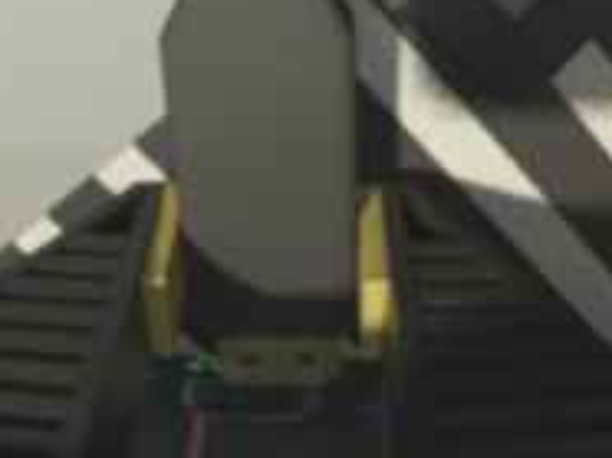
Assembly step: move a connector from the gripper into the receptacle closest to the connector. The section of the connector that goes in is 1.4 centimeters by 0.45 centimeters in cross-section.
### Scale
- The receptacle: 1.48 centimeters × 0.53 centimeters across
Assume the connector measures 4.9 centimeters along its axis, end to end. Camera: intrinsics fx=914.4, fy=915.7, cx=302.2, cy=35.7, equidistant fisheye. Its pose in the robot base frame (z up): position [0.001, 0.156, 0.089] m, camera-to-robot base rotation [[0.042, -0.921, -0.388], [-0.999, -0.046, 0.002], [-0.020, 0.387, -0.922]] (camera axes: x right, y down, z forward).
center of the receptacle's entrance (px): [249, 399]
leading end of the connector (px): [280, 372]
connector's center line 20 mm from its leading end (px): [271, 234]
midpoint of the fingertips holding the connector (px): [273, 220]
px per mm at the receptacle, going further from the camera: 5.9
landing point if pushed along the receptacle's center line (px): [281, 398]
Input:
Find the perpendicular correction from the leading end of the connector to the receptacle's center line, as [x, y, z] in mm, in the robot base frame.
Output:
[-0.2, 3.8, 0.2]
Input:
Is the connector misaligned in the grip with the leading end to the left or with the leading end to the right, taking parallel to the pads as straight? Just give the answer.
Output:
right
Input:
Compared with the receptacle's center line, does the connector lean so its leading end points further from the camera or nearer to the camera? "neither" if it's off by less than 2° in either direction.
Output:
neither
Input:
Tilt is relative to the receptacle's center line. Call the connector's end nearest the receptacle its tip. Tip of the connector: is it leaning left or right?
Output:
Right.
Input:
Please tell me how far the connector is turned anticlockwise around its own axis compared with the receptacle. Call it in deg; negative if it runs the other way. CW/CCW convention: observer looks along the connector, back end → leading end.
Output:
0.0
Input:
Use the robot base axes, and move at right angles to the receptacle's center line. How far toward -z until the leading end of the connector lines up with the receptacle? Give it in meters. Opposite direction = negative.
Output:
0.000
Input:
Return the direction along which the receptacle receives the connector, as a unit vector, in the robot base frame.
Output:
[-1.00, -0.04, 0.00]
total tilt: 2.2°
